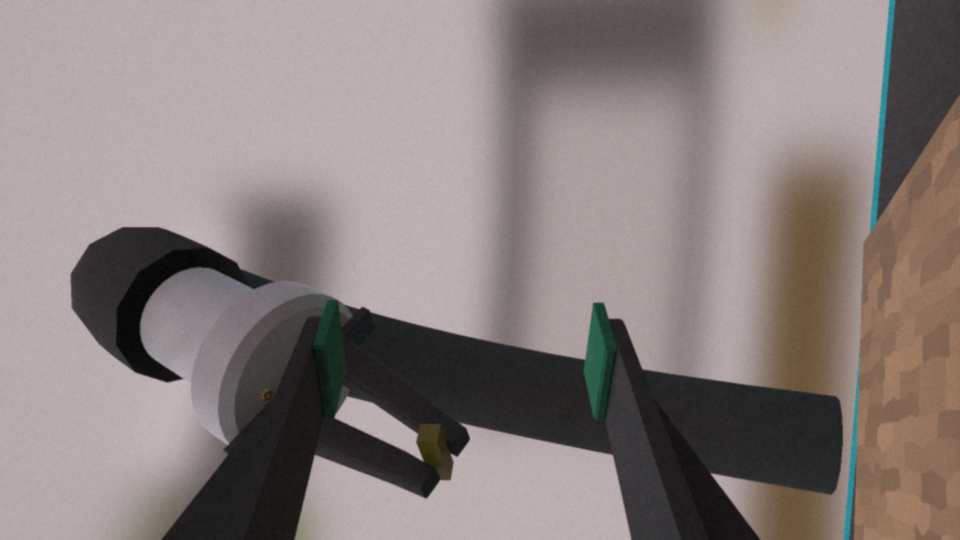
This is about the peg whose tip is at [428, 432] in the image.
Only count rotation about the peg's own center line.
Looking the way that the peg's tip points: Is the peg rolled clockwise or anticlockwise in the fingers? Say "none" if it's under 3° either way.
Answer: Clockwise
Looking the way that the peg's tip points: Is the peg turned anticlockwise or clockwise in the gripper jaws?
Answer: Clockwise
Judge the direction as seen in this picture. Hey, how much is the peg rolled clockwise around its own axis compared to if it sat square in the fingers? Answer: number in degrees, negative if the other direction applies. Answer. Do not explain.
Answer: -28.8
